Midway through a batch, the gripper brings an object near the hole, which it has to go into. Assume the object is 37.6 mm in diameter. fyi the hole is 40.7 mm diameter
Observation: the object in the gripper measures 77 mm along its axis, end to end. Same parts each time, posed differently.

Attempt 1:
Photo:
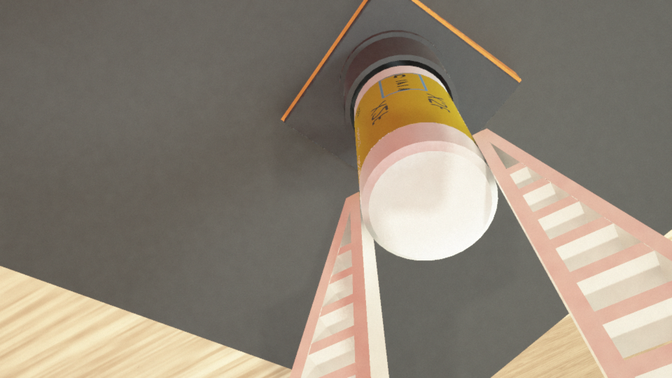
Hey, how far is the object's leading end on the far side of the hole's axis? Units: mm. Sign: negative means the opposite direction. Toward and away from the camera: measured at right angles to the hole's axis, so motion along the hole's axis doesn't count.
0.0
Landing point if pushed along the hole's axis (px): (401,111)

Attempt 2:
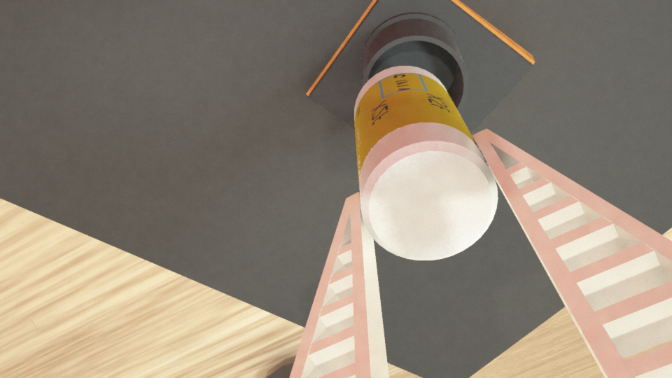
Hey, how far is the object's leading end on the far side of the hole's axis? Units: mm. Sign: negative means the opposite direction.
+1.3
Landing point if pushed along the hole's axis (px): (400,93)

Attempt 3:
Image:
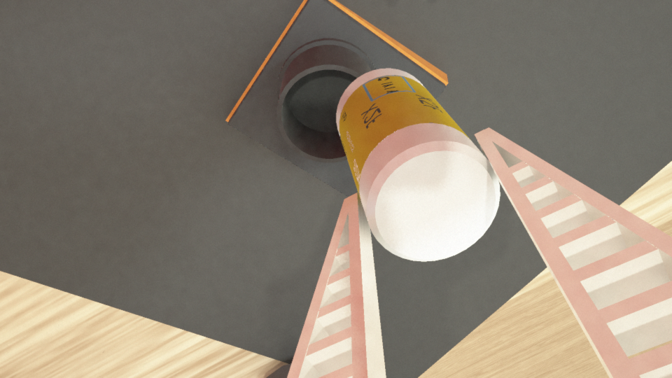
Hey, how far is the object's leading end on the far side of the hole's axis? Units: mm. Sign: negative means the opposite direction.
-4.9
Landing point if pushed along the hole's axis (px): (379,98)
